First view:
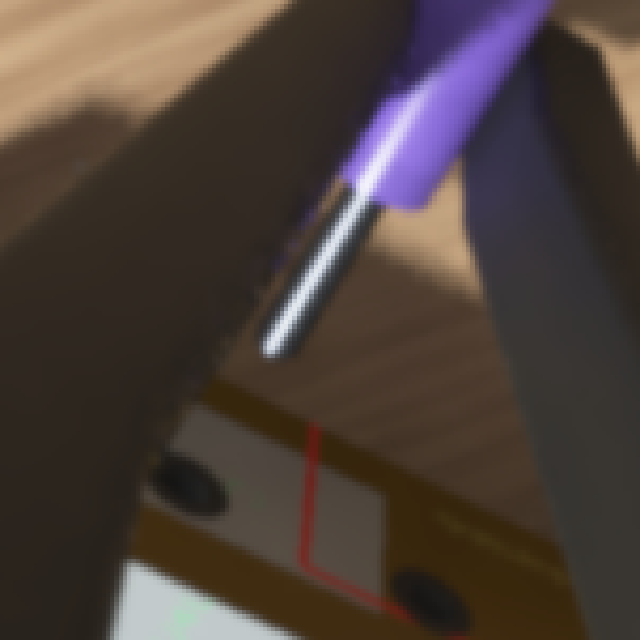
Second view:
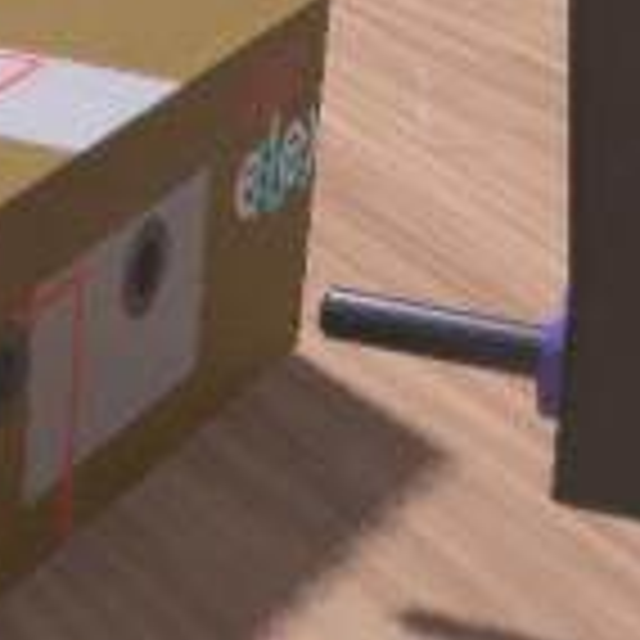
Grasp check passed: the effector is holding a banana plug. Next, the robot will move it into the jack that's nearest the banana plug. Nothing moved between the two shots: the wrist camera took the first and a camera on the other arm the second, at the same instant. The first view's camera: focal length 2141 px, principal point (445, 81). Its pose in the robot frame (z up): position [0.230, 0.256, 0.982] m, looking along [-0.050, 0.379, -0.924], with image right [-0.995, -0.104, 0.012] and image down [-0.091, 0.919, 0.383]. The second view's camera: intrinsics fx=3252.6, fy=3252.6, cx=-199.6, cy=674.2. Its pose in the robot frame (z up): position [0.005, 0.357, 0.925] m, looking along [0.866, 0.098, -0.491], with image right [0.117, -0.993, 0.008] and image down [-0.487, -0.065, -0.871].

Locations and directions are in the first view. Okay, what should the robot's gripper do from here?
It's lined up and straight, so slide it straight in.
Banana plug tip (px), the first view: (272, 348)
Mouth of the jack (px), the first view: (185, 484)
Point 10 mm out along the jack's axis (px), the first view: (242, 394)
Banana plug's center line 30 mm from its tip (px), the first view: (453, 49)
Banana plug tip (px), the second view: (324, 311)
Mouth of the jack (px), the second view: (145, 268)
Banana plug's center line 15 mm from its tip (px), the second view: (517, 348)
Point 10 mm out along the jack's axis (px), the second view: (264, 295)
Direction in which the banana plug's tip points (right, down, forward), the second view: [-0.87, -0.23, 0.44]
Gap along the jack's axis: 14.9 mm
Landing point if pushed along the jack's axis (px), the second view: (144, 270)
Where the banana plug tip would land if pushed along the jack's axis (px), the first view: (187, 484)
